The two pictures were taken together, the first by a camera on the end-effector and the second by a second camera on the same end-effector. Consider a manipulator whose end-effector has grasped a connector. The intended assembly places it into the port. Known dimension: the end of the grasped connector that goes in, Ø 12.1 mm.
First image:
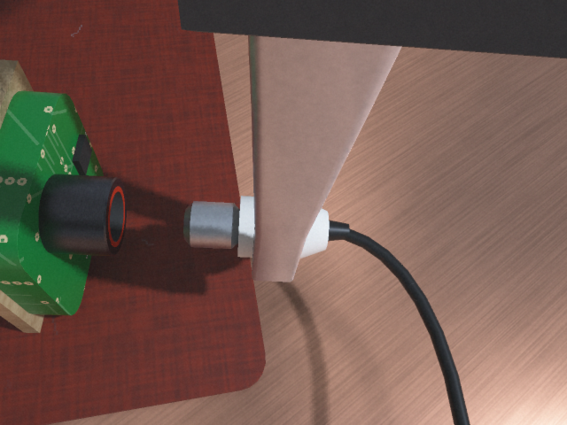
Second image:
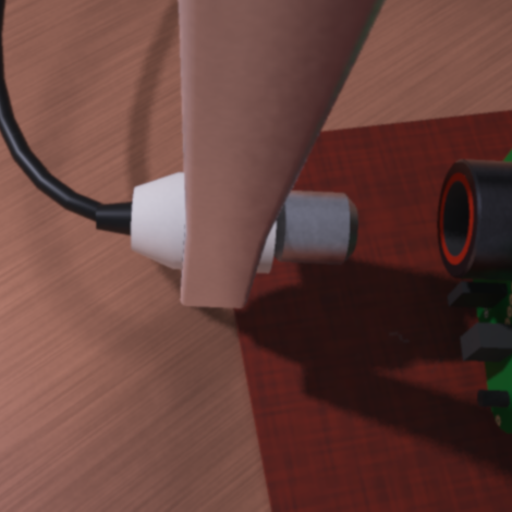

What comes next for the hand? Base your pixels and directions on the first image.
Shift the connector 1.0 mm toward the top of the picture and 4.0 mm toward the viewer. Then push it straight in.
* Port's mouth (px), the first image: (116, 216)
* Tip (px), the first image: (185, 223)
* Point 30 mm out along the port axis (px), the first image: (236, 222)
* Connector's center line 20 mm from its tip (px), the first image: (262, 227)
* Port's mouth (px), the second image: (455, 218)
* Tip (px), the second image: (352, 229)
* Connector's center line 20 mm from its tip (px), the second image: (234, 223)
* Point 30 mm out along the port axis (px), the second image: (277, 209)
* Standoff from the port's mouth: 16.6 mm
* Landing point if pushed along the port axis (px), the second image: (448, 233)
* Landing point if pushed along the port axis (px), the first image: (120, 220)
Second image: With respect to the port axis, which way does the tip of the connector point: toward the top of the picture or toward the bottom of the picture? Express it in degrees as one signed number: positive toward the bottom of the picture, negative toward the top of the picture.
0
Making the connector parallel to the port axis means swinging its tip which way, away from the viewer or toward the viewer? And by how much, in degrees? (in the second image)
0 degrees
